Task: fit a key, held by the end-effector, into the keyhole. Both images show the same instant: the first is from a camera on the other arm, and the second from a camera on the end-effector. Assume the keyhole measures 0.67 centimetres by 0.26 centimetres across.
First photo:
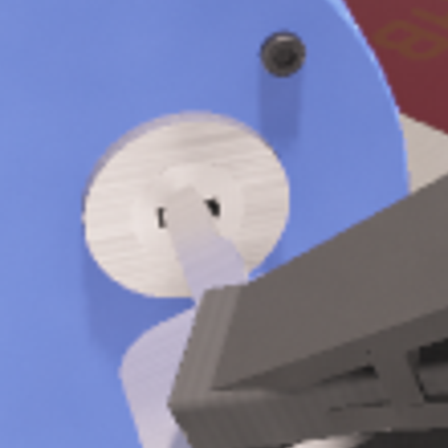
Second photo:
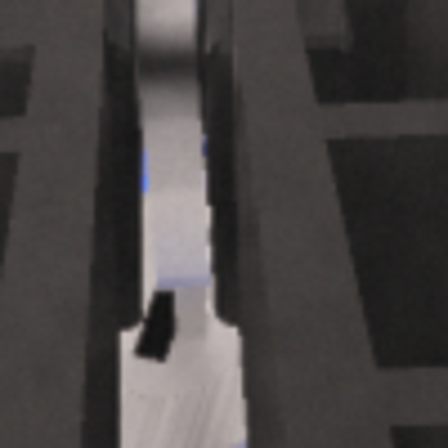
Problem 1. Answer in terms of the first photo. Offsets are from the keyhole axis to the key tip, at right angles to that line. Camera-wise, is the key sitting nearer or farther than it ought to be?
nearer
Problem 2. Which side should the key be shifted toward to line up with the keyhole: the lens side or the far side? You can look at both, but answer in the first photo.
the far side
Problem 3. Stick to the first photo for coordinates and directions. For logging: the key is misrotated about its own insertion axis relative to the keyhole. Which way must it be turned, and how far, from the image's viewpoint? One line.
clockwise 18 degrees
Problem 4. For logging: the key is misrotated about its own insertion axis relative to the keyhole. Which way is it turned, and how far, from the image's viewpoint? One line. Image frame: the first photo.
counterclockwise 18 degrees
